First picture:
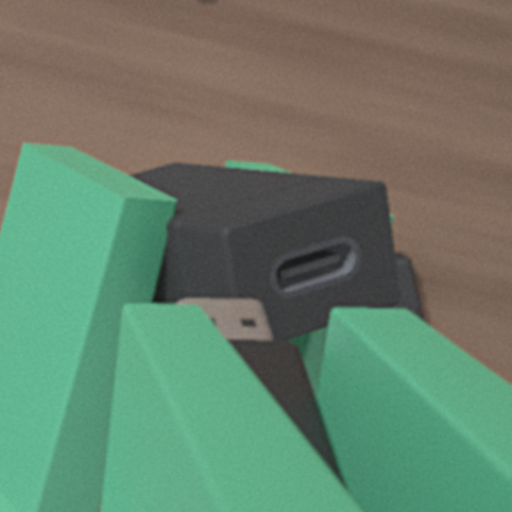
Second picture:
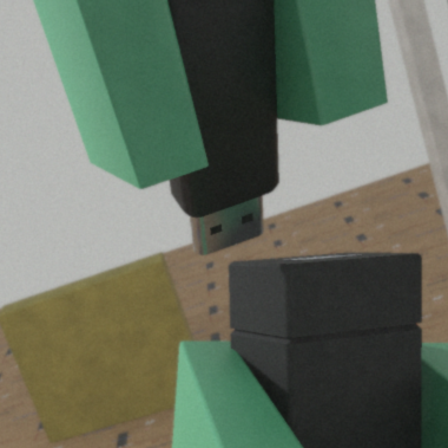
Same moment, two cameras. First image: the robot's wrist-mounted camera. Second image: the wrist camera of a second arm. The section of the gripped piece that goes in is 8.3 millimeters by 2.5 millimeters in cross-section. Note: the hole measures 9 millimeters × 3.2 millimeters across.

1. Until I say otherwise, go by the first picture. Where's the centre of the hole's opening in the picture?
(315, 267)
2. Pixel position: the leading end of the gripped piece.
(217, 306)
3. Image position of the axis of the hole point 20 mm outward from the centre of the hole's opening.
(466, 296)
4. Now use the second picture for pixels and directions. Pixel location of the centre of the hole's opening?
(322, 257)
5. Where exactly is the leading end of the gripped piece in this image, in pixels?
(228, 240)
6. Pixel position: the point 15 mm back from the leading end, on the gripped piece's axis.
(219, 127)
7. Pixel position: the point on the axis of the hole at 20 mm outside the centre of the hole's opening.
(320, 82)
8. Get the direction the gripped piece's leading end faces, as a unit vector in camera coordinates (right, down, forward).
[0.22, 0.68, 0.70]
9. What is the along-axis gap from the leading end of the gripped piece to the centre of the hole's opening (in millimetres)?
3
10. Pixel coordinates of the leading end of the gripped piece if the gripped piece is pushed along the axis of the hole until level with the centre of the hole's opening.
(229, 265)
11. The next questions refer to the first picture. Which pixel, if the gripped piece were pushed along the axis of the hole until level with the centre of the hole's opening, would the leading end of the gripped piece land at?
(201, 302)
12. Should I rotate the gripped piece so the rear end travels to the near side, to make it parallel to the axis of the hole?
no
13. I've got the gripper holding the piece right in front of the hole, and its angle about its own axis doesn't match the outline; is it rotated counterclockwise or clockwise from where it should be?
It's rotated 10° clockwise from where it should be.
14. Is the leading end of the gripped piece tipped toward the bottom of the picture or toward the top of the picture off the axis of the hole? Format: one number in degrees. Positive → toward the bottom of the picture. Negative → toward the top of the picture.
-38
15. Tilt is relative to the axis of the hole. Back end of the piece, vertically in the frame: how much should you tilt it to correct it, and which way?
38°, up
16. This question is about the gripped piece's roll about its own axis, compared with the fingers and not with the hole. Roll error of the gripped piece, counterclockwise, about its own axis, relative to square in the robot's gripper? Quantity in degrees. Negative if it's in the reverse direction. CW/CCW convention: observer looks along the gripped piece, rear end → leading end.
0
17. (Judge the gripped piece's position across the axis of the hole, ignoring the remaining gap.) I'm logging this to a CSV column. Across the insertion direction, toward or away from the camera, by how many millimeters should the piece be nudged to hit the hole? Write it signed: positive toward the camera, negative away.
-11
